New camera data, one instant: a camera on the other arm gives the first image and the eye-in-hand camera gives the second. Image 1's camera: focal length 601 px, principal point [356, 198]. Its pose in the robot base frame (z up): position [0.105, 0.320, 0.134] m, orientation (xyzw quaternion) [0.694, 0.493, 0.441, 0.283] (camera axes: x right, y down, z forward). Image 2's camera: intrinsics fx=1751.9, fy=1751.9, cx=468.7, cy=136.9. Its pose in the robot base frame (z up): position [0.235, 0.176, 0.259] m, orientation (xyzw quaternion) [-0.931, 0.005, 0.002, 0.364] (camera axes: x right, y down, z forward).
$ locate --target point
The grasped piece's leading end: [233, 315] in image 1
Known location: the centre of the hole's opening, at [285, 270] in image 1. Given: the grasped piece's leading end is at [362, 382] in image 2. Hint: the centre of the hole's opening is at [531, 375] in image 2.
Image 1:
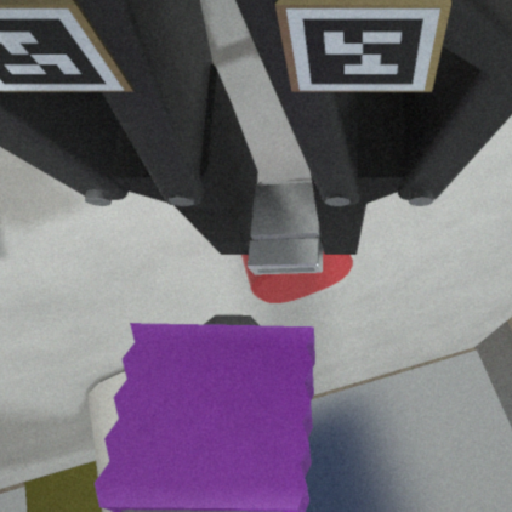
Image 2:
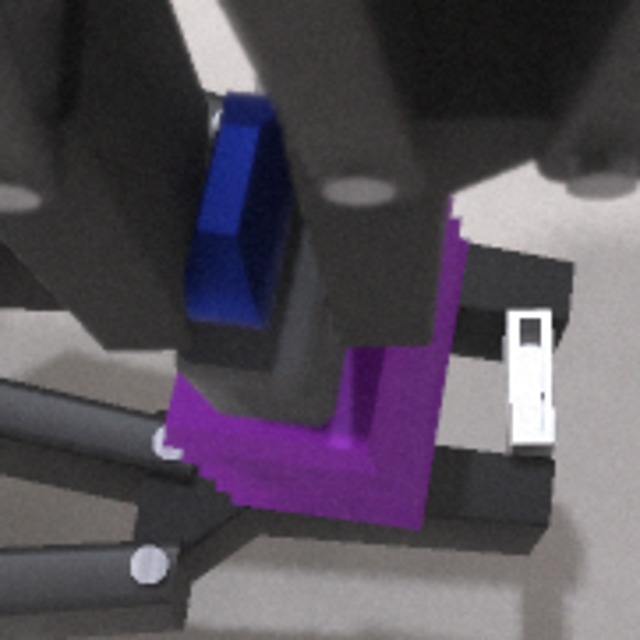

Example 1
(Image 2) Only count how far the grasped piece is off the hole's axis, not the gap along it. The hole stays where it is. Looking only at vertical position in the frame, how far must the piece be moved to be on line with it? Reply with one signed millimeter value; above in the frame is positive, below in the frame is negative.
+5.2 mm
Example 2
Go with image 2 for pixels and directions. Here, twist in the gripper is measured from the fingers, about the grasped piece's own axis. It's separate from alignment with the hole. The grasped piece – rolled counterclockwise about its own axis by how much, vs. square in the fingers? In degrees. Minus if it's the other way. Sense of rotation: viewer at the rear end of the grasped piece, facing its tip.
-10
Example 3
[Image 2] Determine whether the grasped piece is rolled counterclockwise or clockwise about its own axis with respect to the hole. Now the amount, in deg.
clockwise, 10°
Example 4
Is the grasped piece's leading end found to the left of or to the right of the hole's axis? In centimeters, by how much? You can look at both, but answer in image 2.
left, 2.02 cm
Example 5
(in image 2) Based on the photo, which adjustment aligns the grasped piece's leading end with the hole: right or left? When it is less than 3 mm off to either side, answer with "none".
right
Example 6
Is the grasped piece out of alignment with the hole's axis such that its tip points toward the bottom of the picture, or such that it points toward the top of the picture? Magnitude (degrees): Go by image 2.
down, 1°
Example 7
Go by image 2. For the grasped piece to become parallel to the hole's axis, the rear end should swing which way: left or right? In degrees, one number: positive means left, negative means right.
-7
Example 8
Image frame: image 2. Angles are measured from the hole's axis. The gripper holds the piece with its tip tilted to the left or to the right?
The tip is tilted to the right.
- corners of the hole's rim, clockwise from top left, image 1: [254, 269], [313, 267], [315, 271], [257, 273]
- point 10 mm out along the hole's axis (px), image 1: [282, 310]
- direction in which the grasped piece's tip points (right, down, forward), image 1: [0.01, -0.84, 0.54]
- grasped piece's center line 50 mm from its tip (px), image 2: [264, 233]
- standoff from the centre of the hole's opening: 1.67 cm
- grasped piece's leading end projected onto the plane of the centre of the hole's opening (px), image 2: [370, 415]
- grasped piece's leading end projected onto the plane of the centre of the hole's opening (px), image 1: [241, 240]
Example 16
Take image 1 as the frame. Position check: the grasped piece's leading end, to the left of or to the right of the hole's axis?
left
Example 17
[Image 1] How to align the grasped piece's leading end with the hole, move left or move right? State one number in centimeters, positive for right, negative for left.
1.05
